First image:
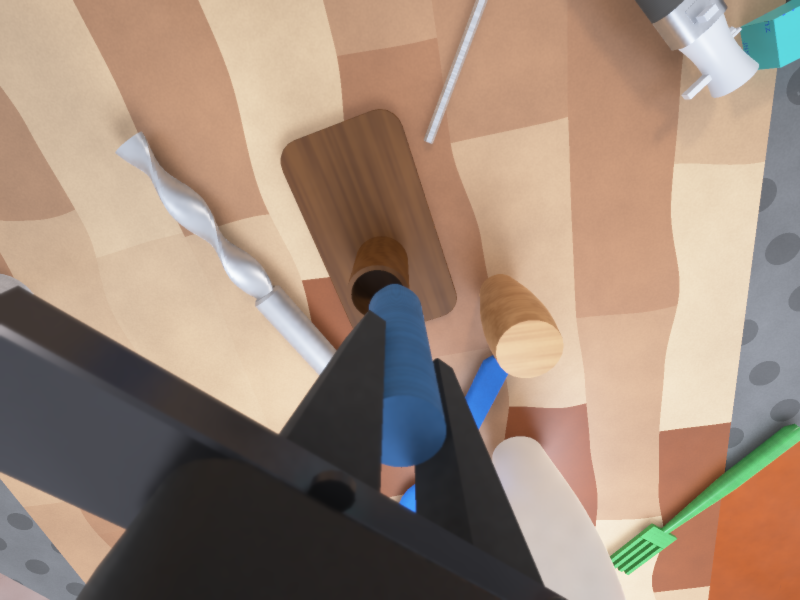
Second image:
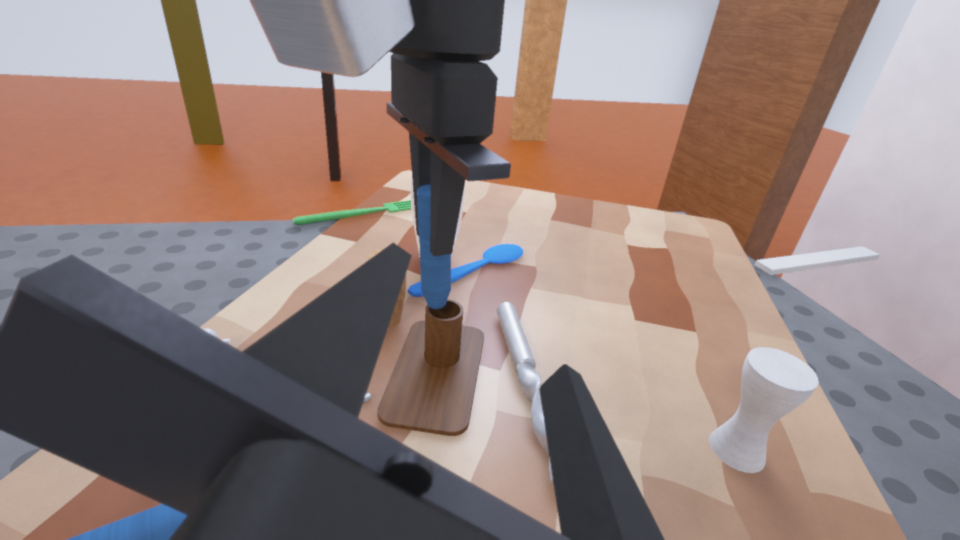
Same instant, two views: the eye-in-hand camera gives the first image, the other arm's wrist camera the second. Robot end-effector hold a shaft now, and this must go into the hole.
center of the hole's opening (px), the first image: x=378, y=295
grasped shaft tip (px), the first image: x=394, y=298
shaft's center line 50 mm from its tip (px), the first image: x=399, y=382
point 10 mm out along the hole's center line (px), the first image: x=376, y=308
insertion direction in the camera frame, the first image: [0.00, -0.41, 0.91]
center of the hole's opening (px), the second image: x=444, y=309
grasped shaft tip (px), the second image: x=436, y=303
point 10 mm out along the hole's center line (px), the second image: x=445, y=294
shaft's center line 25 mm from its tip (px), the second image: x=435, y=264
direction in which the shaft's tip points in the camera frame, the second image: [-0.03, 0.85, 0.53]
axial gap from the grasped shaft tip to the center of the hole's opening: 2 mm
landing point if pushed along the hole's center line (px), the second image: x=436, y=305
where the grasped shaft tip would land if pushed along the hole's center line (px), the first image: x=394, y=296
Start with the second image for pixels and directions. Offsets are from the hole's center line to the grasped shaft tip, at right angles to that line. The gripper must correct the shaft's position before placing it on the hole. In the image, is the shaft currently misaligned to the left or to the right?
To the left
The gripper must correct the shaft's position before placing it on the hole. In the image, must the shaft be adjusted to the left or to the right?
To the right
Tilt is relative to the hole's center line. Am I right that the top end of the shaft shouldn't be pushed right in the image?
No
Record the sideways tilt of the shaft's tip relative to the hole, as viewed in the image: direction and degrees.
Right, 3°
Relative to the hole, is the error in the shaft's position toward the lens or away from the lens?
Away from the lens
